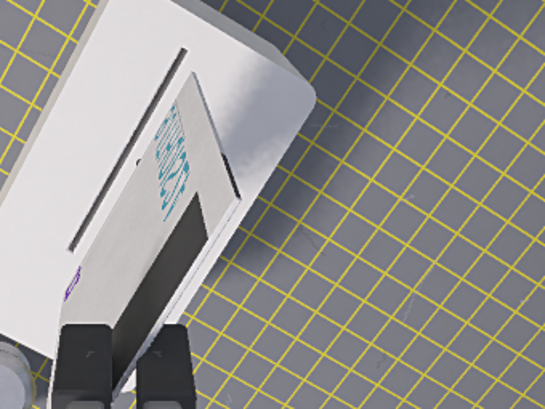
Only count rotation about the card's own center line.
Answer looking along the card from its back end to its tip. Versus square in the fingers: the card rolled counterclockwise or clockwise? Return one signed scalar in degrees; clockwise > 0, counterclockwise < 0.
29
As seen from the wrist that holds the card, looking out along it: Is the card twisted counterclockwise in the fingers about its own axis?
No
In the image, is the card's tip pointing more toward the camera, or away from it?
Away
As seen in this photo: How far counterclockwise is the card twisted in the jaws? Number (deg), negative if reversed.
-29
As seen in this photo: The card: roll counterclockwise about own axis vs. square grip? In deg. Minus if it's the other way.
-29
